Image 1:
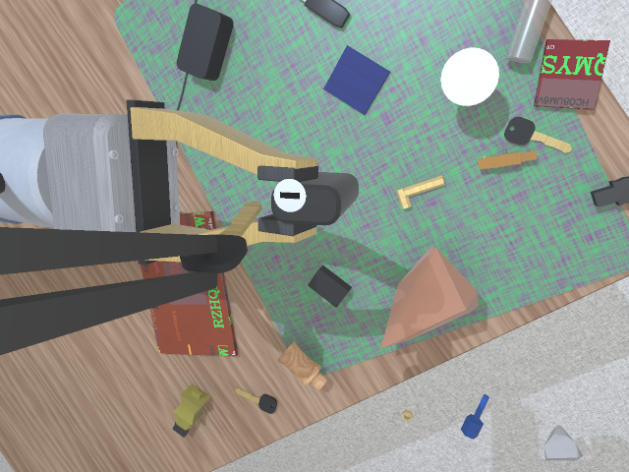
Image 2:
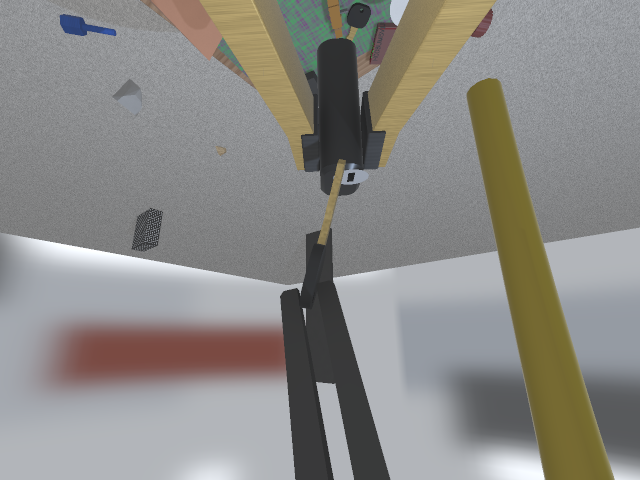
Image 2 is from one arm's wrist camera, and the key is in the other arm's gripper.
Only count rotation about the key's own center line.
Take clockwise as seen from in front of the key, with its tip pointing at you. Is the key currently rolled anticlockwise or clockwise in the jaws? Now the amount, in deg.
4° anticlockwise

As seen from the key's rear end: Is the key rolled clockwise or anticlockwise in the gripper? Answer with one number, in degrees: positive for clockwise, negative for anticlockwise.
4

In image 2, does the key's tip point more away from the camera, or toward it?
away
